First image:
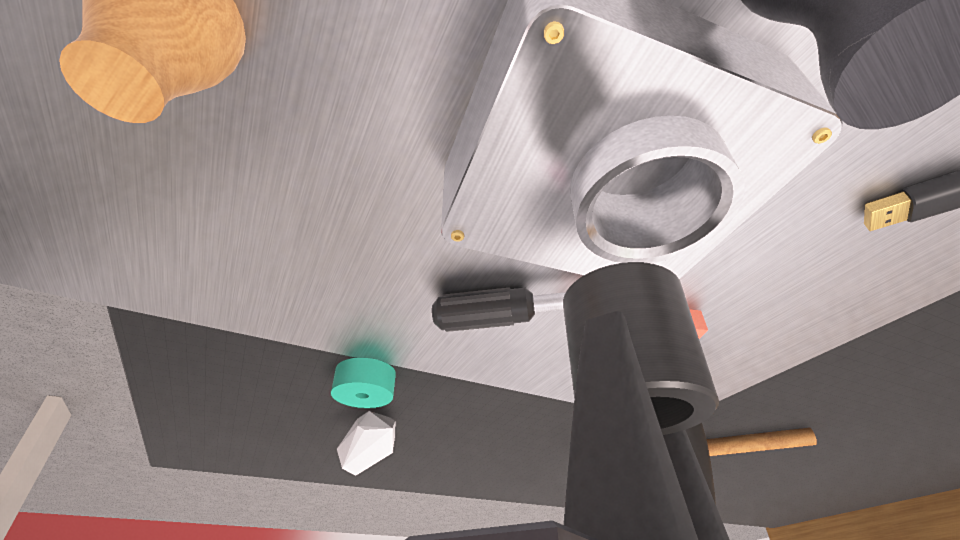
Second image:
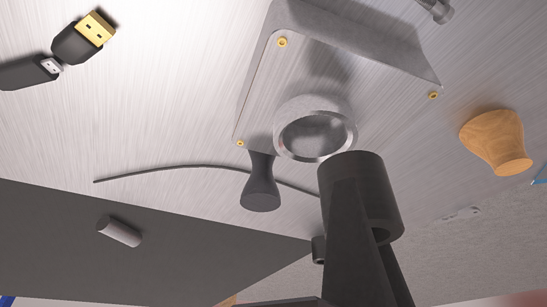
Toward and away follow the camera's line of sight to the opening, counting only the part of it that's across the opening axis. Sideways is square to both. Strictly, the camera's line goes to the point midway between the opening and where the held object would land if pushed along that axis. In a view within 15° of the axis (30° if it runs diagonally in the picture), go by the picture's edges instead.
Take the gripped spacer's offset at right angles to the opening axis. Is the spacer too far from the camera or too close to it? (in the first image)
Too far from the camera, by 1.4 mm.
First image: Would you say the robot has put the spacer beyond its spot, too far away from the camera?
Yes
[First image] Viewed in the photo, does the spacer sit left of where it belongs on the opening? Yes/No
Yes
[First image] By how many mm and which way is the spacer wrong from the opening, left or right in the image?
13.9 mm left
